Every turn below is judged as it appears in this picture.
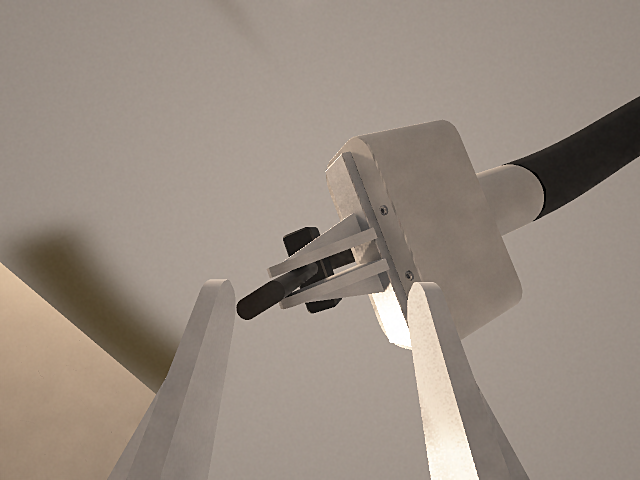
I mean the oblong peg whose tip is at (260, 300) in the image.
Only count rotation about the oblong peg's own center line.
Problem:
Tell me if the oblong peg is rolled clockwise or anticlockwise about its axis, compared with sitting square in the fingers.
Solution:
Anticlockwise

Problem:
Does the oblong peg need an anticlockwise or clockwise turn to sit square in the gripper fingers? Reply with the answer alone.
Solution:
Clockwise
